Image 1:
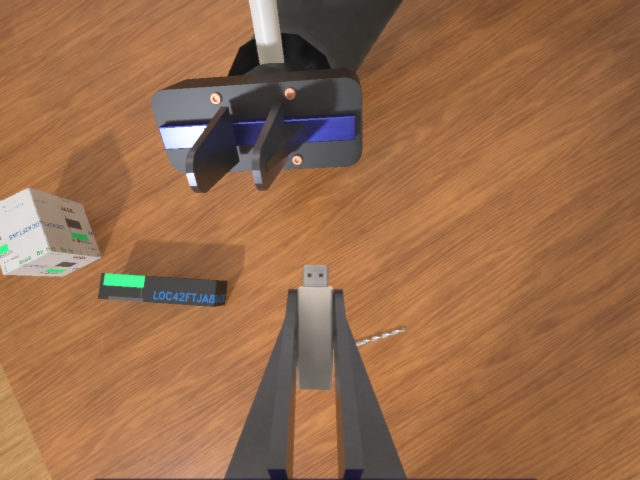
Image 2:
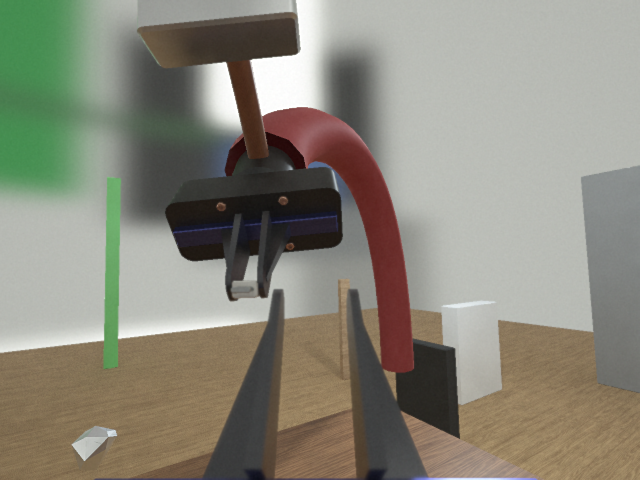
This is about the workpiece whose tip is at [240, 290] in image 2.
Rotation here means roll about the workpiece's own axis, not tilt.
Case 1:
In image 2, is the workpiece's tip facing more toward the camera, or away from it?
Toward

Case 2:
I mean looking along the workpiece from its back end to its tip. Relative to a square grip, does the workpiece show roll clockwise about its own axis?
No

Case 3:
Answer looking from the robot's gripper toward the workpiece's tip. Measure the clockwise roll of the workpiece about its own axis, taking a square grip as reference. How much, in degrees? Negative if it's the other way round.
-4
